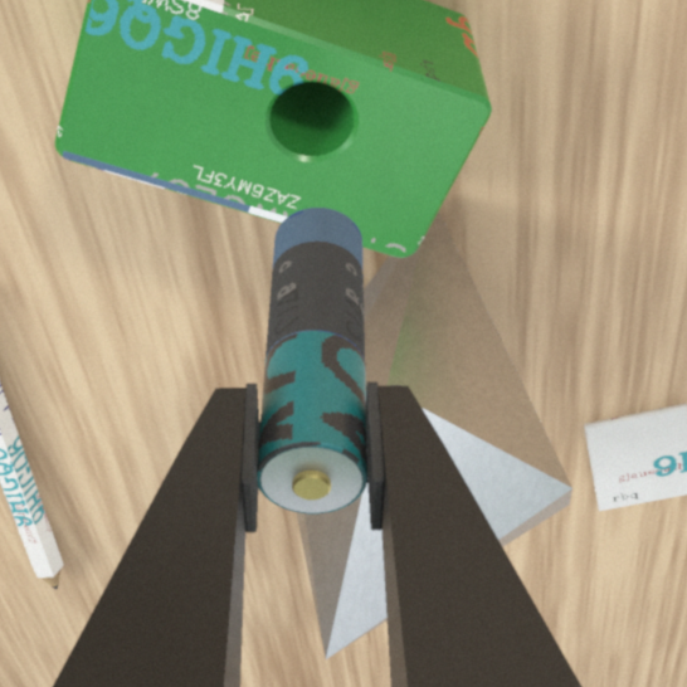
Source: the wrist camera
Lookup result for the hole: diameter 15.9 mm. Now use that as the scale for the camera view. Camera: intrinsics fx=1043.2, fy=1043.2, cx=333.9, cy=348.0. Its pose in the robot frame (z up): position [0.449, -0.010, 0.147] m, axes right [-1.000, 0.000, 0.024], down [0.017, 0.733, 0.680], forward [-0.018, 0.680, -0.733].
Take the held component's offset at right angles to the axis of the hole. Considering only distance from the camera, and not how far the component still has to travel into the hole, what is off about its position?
It is too far from the camera
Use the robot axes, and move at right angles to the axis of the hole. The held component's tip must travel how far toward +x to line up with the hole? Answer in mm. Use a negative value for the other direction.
0.7
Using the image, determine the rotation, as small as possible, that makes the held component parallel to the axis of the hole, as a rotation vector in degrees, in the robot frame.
[0, -2, 0]
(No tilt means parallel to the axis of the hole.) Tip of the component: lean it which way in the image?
Left
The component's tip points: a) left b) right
b
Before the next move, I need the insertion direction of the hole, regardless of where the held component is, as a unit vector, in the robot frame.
[0.00, 0.00, -1.00]
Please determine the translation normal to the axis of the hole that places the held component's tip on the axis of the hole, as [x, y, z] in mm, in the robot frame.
[0.7, -0.8, 0.0]
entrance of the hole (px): (312, 122)
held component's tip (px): (318, 242)
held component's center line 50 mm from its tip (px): (311, 481)
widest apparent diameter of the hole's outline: 85 px
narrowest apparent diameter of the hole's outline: 74 px
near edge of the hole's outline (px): (311, 83)
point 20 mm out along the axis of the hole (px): (313, 182)
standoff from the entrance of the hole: 36.0 mm
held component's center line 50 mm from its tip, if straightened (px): (323, 480)
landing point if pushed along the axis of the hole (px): (316, 125)
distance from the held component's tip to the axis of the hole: 1.1 mm
